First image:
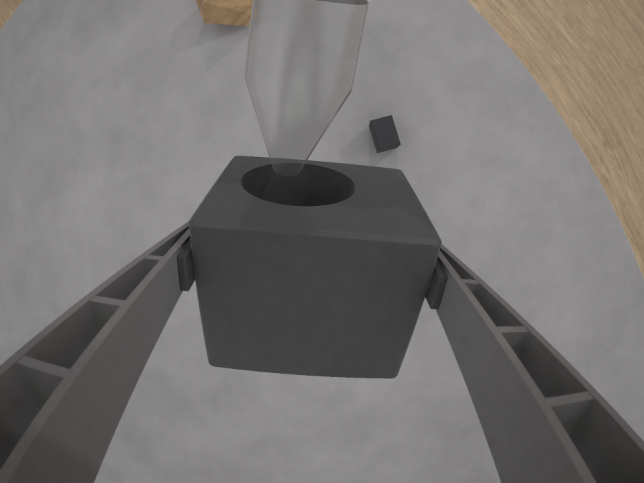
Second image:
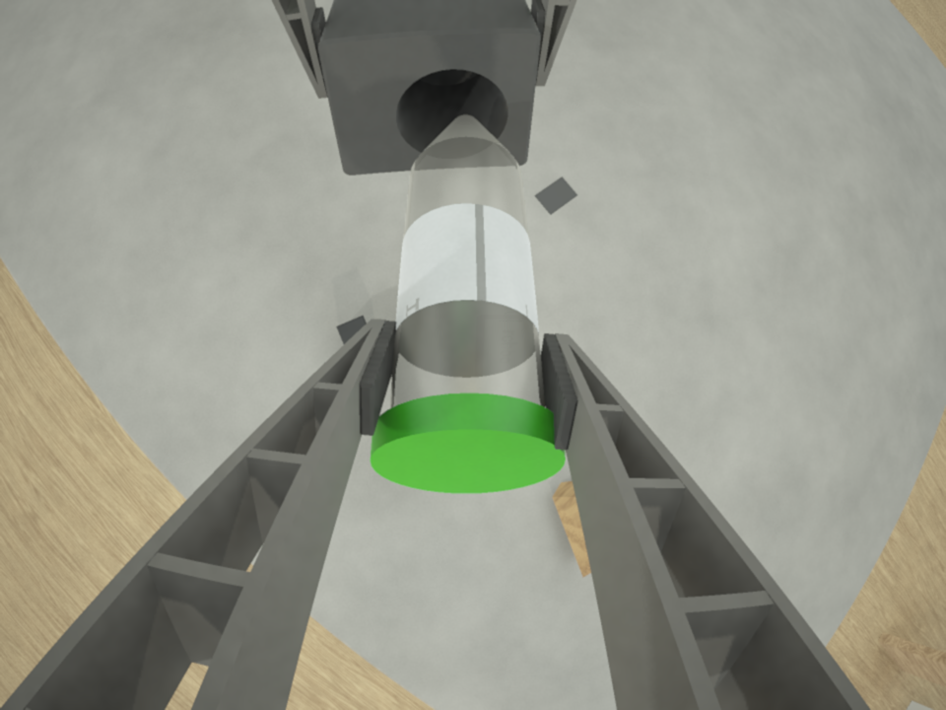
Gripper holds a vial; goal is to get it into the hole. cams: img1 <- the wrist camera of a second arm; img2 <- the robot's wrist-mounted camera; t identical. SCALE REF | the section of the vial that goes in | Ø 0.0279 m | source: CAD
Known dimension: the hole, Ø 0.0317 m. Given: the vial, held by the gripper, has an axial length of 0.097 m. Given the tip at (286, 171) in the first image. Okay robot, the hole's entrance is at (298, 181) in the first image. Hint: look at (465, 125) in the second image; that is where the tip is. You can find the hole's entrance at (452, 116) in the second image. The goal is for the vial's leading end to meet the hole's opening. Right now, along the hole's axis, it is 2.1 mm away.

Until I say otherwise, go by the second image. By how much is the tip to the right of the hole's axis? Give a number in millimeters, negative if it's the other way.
3.5
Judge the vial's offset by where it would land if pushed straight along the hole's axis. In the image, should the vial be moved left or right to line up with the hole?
Left
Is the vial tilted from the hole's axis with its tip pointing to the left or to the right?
Right
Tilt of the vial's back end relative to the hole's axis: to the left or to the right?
Left
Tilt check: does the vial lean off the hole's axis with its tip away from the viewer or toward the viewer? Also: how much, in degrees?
1.3 deg away
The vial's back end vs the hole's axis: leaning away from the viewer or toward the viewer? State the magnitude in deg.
1.3 deg toward
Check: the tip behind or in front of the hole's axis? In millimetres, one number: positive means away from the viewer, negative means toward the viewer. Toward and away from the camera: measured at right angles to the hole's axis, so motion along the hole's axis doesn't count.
2.0
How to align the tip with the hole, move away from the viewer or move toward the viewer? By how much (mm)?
2.0 mm toward
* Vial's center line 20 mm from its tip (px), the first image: (295, 100)
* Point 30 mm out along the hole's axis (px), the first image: (306, 71)
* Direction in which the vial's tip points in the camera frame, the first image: [-0.16, 0.84, 0.52]
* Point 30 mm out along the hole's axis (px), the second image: (458, 186)
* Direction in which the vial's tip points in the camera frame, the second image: [-0.01, -0.86, 0.52]
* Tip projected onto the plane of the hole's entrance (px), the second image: (465, 120)
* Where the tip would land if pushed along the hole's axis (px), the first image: (285, 178)
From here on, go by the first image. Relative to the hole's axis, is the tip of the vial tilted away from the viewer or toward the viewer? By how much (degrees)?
1.2 deg away
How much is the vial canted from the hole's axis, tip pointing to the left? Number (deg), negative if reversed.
3.8
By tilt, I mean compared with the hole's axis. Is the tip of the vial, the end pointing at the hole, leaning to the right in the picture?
No
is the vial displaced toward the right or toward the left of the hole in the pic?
toward the left
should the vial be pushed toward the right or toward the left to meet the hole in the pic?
toward the right
